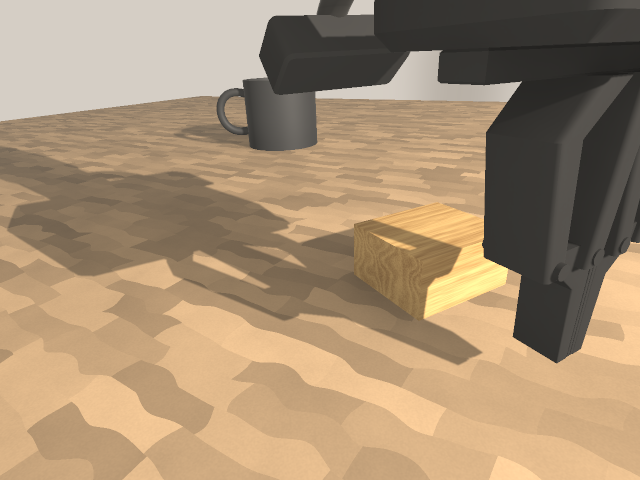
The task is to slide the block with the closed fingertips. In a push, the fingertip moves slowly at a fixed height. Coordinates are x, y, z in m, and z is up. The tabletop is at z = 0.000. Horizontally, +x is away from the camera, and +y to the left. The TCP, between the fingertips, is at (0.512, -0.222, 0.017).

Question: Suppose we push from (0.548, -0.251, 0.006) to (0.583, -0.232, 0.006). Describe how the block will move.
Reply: It slides, and turns counterclockwise by about 15° (seen from above).
